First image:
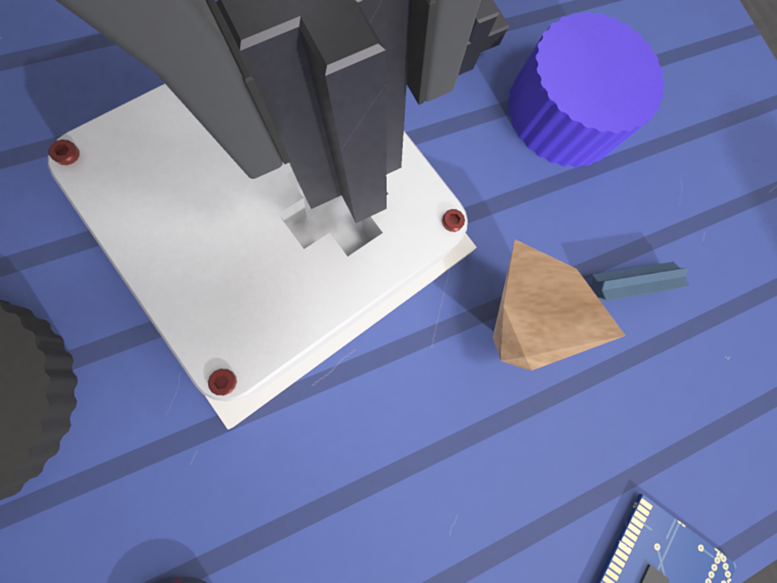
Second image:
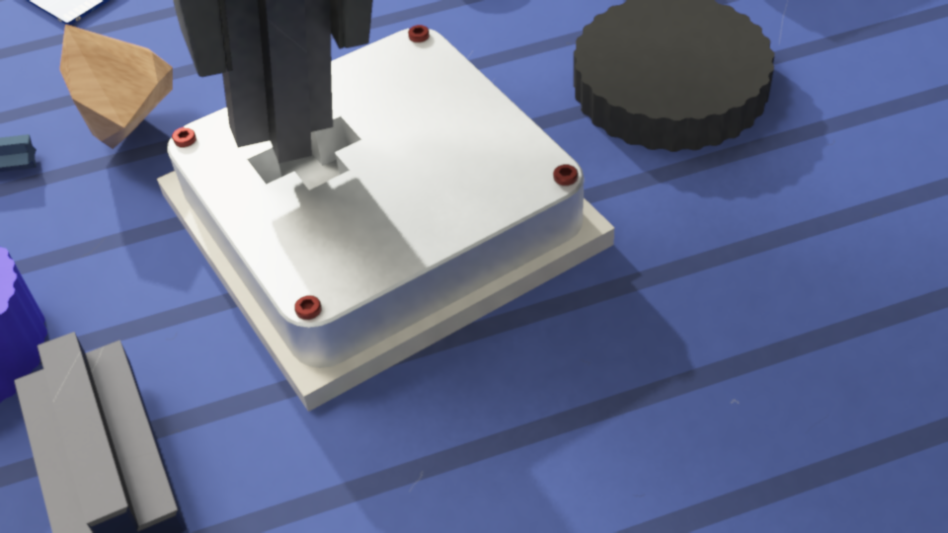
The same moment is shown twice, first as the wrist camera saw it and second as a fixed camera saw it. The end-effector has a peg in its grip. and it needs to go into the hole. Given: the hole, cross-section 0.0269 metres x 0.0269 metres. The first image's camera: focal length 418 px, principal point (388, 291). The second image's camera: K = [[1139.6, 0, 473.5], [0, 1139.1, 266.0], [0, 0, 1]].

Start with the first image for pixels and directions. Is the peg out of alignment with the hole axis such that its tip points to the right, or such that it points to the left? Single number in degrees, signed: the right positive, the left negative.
8
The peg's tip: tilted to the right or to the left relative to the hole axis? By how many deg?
8° right
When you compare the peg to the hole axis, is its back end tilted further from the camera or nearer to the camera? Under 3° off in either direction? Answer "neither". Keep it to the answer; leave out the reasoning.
neither
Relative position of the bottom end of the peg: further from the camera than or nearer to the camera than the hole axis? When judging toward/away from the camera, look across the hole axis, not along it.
Further
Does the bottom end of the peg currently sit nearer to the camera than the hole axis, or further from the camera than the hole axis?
Further
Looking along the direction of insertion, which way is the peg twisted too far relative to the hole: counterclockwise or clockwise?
clockwise
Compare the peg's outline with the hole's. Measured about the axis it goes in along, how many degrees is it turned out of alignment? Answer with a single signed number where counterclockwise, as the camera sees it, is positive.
-11 degrees
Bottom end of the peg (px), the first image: (349, 175)
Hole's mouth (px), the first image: (334, 203)
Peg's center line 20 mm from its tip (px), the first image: (340, 125)
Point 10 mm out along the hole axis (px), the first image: (335, 186)
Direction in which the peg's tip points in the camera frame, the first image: [0.00, 0.21, 0.98]
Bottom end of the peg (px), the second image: (281, 128)
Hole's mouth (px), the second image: (304, 149)
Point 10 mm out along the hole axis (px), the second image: (297, 119)
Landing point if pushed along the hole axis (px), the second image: (288, 157)
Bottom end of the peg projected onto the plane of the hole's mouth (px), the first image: (348, 193)
